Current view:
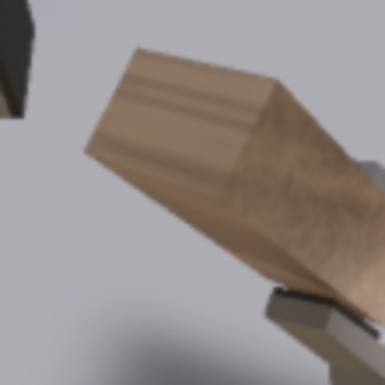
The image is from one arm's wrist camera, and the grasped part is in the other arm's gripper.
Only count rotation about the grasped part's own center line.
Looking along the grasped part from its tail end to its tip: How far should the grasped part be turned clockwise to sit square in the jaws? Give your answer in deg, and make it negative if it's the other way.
9
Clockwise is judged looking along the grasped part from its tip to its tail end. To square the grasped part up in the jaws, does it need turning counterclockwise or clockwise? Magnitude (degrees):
9 degrees counterclockwise
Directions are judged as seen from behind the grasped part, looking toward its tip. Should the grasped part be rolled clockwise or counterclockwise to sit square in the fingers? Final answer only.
clockwise
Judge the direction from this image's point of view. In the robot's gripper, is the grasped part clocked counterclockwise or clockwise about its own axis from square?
clockwise
